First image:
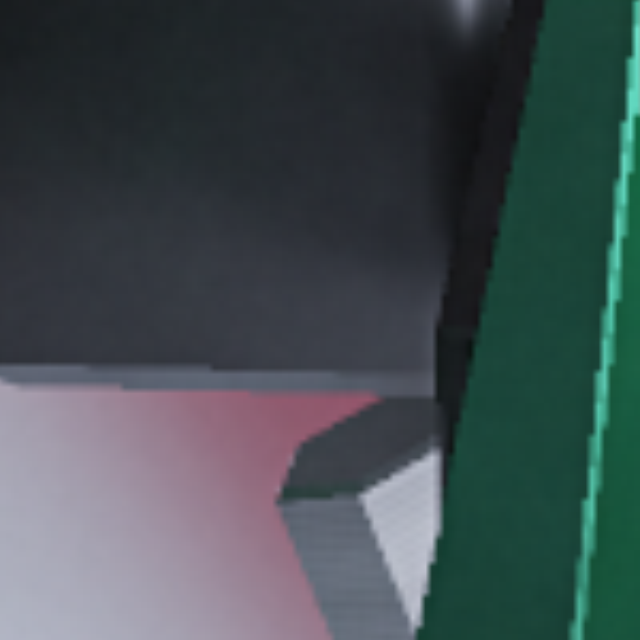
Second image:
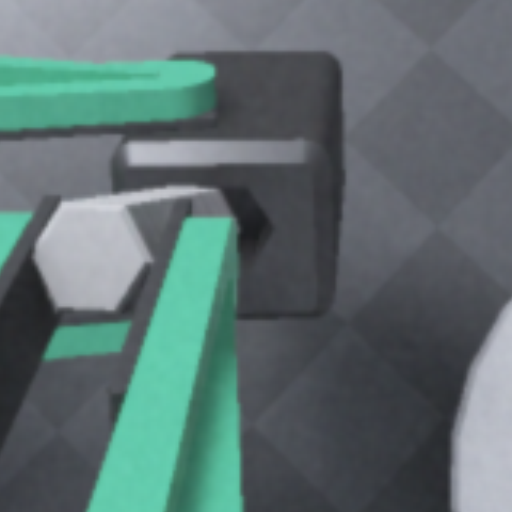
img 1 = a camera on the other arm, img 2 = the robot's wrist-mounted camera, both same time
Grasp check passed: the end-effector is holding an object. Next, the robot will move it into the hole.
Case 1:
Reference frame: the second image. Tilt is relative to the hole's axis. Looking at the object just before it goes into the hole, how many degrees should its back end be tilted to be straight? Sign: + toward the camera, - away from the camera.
-19°

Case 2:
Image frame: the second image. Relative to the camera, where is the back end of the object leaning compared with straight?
Toward the camera

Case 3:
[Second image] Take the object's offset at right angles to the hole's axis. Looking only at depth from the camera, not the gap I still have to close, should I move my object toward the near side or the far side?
Toward the far side.

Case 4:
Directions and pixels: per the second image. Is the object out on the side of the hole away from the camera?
No

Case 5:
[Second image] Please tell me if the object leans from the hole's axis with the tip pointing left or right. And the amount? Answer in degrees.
Right, 10 deg

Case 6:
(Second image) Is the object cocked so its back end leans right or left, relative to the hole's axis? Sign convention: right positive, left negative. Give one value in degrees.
-10

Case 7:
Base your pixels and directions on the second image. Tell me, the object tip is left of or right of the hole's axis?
Left

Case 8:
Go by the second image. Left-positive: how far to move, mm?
-4 mm
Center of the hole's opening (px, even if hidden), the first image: (306,277)
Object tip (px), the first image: (371,436)
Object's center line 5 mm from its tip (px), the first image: (403,517)
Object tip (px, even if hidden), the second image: (195,227)
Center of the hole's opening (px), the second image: (224,228)
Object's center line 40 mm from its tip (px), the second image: (106,254)
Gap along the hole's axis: 8 mm
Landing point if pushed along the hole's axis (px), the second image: (203,202)
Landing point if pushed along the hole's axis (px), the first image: (370,300)

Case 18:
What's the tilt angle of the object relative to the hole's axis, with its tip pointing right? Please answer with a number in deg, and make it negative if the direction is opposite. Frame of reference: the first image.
-20

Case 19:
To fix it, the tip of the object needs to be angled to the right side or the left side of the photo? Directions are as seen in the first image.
It needs to be angled to the right side.
